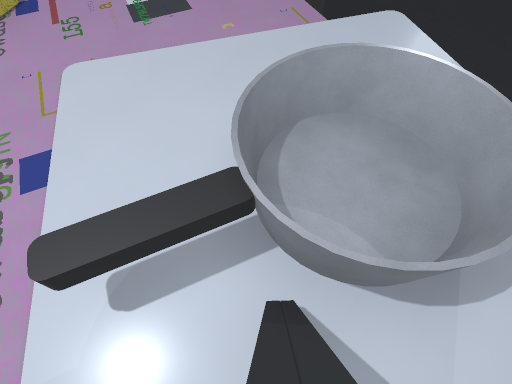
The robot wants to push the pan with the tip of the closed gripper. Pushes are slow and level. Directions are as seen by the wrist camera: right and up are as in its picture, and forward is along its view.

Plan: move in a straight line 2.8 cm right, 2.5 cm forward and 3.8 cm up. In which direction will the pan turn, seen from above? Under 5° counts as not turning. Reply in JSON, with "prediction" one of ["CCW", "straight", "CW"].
{"prediction": "straight"}

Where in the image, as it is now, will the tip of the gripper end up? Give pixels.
[324, 225]

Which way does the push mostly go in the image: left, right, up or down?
up

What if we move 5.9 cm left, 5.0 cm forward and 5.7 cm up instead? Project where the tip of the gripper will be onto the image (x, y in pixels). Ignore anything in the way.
[187, 193]

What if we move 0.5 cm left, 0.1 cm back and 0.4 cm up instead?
[271, 297]

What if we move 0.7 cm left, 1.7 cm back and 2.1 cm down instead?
[268, 366]

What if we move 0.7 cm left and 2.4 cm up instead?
[265, 258]

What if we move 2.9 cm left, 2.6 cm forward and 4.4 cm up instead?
[228, 215]
